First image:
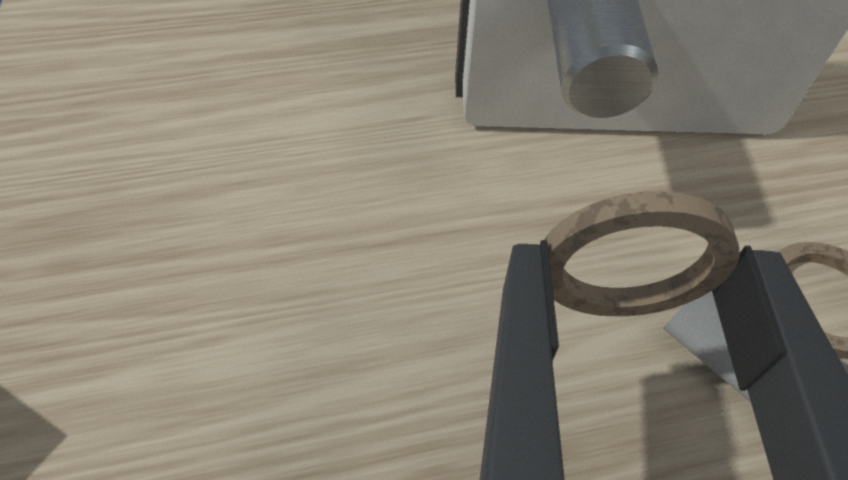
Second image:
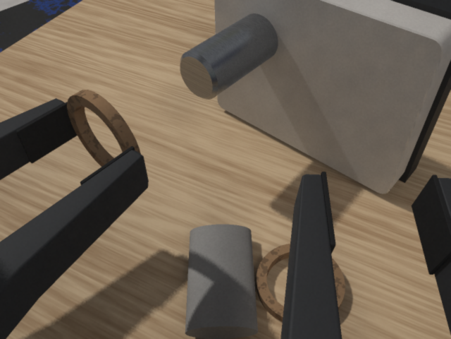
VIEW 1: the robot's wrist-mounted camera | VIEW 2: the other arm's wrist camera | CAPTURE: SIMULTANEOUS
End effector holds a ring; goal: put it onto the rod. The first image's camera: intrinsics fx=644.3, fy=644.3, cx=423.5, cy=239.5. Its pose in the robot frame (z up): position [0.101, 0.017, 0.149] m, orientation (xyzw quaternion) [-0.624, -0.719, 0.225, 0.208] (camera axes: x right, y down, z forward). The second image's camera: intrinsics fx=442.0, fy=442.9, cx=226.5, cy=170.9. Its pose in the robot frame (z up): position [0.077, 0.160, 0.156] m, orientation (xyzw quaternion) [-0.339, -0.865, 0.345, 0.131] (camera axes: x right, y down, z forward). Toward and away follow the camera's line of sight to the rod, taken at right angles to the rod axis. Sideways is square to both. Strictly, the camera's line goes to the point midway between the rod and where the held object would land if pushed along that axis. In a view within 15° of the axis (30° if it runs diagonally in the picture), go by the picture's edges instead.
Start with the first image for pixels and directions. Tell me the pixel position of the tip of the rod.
(610, 88)
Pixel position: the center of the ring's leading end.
(632, 250)
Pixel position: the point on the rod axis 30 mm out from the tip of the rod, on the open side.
(633, 194)
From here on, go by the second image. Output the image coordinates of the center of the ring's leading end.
(109, 133)
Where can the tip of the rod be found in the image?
(195, 77)
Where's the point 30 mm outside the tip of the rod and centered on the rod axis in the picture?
(137, 115)
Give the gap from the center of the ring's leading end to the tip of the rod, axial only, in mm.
41.9 mm
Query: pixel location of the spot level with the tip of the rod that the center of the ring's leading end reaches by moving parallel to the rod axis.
(192, 79)
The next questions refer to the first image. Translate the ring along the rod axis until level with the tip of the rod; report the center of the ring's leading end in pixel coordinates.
(600, 92)
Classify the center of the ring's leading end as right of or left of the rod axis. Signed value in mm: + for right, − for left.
-2.1
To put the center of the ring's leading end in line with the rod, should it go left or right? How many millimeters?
right, 2.1 mm
